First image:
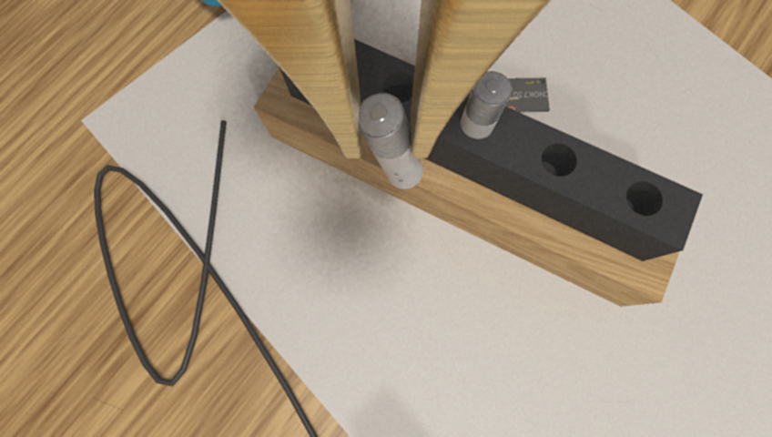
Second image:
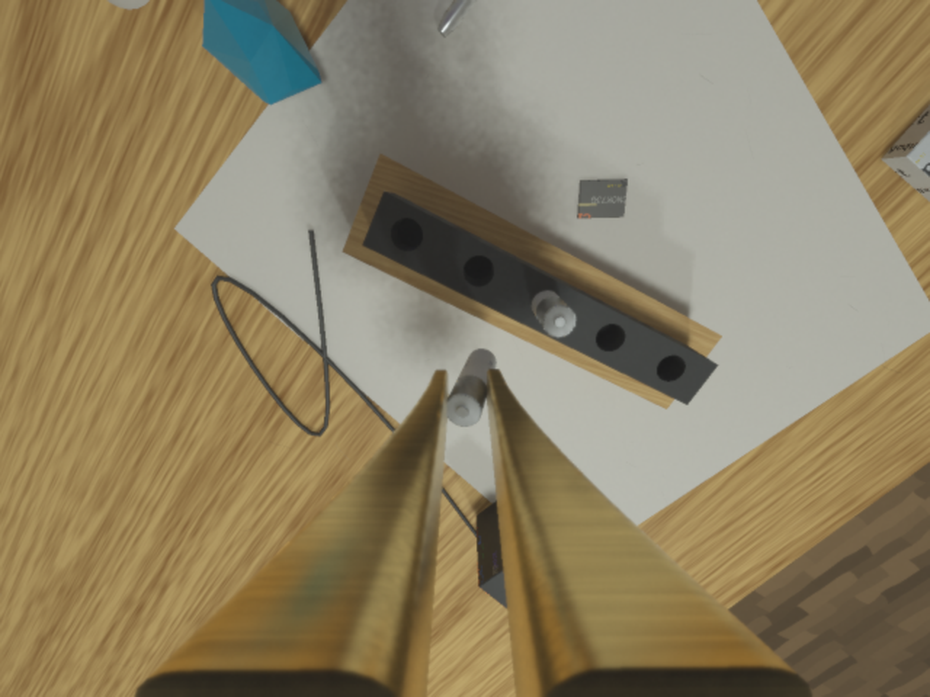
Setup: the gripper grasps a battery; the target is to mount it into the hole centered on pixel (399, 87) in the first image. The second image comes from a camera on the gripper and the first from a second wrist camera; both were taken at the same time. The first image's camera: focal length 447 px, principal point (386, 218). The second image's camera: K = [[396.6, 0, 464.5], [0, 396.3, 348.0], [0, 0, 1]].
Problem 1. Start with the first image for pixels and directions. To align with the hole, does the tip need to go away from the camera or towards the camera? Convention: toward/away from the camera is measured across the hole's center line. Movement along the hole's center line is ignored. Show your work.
Tip at (405, 172), hole at (399, 87)
Gap along the axis ≈ 9.5 mm
Pushed straight in, it lands at (404, 179)
Its miss has a component of 91.9 px towards the camera
Scale that way ≈ 2.15 px/mm
Offset = 91.9 / 2.15 = 42.7 mm
=> Away
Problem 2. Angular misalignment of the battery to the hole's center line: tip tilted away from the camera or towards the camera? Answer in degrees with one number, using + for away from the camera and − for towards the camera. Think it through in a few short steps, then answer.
Tip at (405, 172)
50 mm back along its center line: (379, 114)
If it were straight, that would be at (411, 112)
The difference has a component of 3.0 px towards the camera
At about 3.16 px/mm, that's 3.0 / 3.16 = 0.9 mm
Its rear end leans asin(0.9 / 50) = 1° that way, so its tip points away from the camera
=> 1
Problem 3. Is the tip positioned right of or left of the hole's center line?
Right
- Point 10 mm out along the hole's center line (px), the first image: (400, 74)
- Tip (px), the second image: (482, 361)
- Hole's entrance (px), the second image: (478, 271)
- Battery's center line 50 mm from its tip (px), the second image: (462, 410)
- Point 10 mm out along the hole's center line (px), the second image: (479, 274)
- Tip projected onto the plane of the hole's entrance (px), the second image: (481, 354)
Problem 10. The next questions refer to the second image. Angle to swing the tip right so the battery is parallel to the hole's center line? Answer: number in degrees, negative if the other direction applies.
-11
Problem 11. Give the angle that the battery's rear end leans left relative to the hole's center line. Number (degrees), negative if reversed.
11
